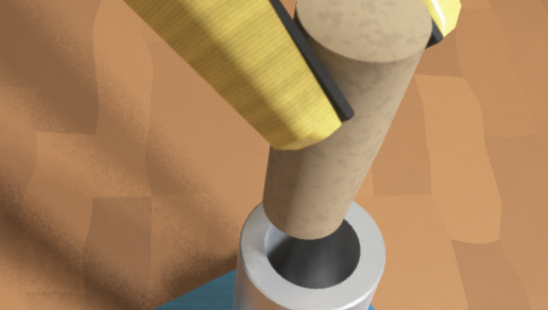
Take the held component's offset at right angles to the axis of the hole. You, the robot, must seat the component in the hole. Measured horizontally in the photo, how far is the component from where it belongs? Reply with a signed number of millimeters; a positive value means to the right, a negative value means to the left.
-3.1 mm

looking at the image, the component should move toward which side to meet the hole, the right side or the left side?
the right side

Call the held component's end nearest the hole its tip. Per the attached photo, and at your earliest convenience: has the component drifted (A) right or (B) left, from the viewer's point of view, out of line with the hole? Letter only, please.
B

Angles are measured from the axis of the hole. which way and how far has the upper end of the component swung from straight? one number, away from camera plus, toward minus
+3.8°

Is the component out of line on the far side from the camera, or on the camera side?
On the far side from the camera, 1.8 mm.

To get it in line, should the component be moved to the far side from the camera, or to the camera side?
To the camera side, 1.8 mm.

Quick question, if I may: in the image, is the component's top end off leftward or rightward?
It is off 3.3° rightward.

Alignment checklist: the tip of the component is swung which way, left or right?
left
